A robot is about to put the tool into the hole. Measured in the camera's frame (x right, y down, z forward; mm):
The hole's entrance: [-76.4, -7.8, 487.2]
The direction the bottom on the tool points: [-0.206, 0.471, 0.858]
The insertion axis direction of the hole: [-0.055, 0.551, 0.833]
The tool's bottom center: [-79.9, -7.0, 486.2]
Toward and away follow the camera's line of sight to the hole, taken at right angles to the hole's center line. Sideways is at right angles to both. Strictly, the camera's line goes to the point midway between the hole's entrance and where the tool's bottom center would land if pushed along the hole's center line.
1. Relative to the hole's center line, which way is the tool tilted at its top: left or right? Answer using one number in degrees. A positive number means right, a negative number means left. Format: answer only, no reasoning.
7.7

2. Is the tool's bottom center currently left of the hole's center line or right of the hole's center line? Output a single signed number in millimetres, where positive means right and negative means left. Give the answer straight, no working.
-3.7

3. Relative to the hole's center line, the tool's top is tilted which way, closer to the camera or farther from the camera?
closer

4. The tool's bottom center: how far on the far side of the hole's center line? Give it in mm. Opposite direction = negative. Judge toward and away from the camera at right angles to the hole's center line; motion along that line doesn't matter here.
-0.5
